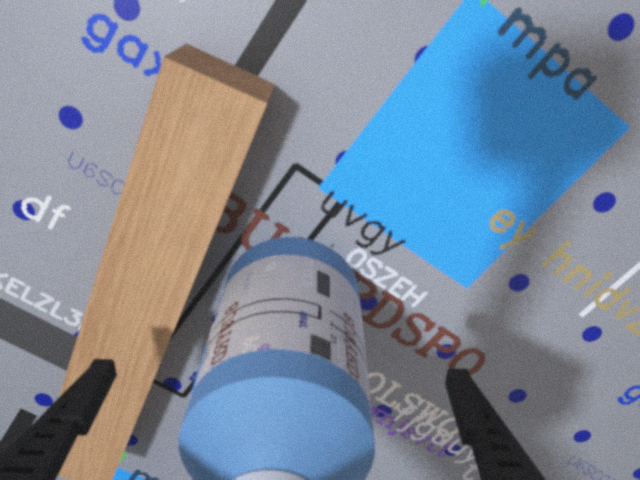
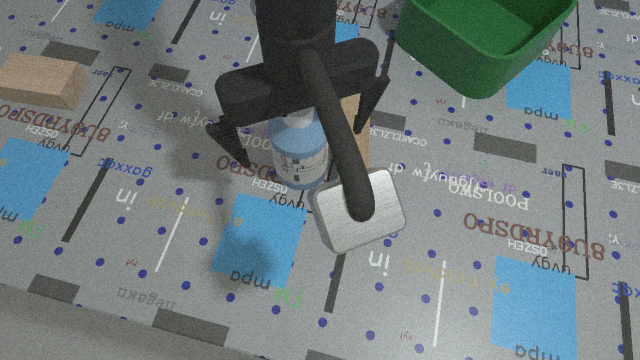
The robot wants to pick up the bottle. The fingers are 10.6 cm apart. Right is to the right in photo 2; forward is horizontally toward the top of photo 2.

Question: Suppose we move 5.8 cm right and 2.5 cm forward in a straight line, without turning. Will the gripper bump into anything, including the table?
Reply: Yes.
